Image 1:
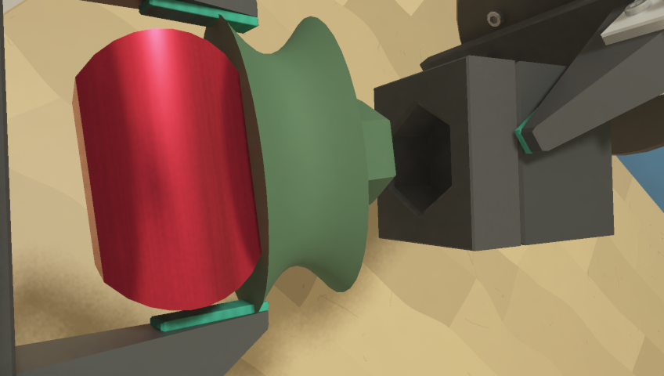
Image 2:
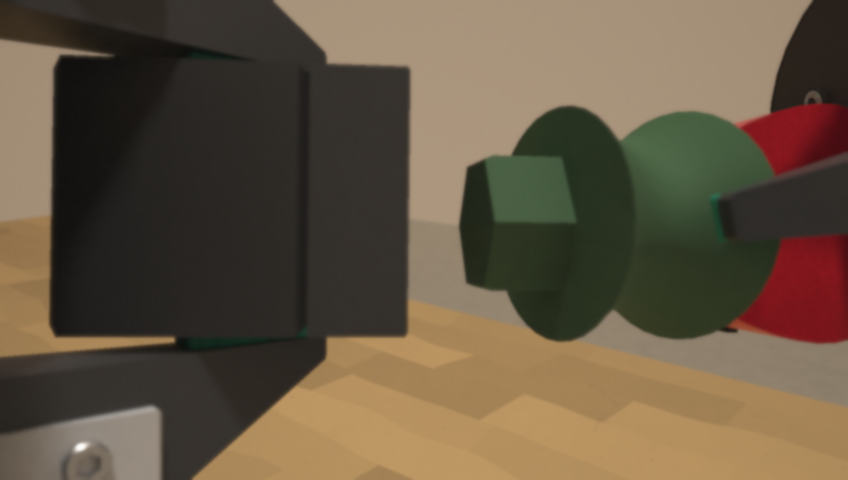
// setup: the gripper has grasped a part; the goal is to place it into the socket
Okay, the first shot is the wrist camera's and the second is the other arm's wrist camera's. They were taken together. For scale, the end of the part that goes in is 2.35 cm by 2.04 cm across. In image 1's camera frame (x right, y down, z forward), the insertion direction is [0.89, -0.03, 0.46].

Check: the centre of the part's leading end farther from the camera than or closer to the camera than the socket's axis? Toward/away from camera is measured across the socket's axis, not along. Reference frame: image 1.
farther

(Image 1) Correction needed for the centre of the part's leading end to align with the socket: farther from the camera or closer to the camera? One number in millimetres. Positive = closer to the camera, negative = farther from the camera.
2

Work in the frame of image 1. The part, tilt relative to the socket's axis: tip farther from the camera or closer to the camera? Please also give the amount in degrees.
1 deg farther

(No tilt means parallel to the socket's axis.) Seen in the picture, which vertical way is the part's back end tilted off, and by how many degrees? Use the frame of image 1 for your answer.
Down, 5°

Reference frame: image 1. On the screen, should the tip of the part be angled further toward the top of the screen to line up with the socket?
No

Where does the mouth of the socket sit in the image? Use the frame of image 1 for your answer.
(416, 158)

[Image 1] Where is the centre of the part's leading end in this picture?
(368, 151)

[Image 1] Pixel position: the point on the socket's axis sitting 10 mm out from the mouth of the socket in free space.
(379, 159)

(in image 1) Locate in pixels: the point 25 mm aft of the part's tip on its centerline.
(262, 163)

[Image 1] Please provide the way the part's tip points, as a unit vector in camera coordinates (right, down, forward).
[0.88, -0.13, 0.46]

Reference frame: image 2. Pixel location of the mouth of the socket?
(401, 209)

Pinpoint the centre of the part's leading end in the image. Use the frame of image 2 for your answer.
(474, 224)

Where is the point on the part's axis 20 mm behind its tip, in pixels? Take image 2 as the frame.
(593, 225)

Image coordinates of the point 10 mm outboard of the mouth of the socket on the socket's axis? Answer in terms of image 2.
(463, 210)

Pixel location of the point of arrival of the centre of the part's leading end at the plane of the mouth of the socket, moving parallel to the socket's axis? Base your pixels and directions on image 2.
(402, 223)

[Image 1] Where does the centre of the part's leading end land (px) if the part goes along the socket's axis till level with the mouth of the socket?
(410, 151)

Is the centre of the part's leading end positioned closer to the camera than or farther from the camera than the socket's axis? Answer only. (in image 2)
closer

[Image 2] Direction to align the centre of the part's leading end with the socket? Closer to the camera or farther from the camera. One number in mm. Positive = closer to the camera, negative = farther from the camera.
-2
